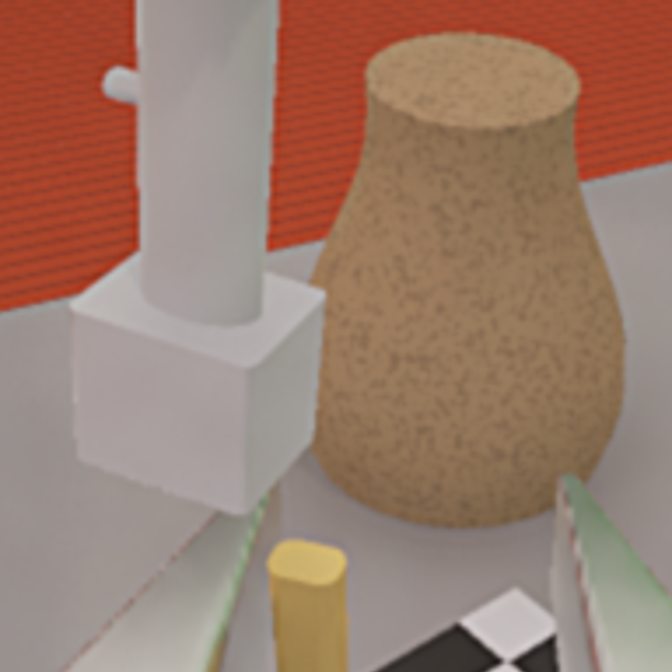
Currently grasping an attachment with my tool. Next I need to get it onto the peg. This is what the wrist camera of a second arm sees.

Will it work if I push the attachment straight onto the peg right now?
Not yet. Swing the attachment's top 6 degrees to the left and 3 degrees toward the viewer, pivoting on its leading end. Twist it 4 degrees anticlockwise, as seen from its top. Move the attachment 9.3 mm to the right and 4.3 mm toward the viewer. Then push it straight on.
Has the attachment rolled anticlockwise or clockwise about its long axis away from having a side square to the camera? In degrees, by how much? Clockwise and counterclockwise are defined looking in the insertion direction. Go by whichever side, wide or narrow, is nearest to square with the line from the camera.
28 degrees clockwise
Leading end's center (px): [198, 448]
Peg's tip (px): [307, 561]
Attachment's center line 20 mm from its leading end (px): [202, 254]
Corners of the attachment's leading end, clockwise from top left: [72, 460], [158, 382], [317, 436], [244, 520]
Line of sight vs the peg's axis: 47 degrees
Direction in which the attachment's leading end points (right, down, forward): [-0.15, 0.74, 0.65]
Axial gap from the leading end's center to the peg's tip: 11.6 mm
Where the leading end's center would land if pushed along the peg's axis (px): [209, 539]
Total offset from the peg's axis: 10.3 mm
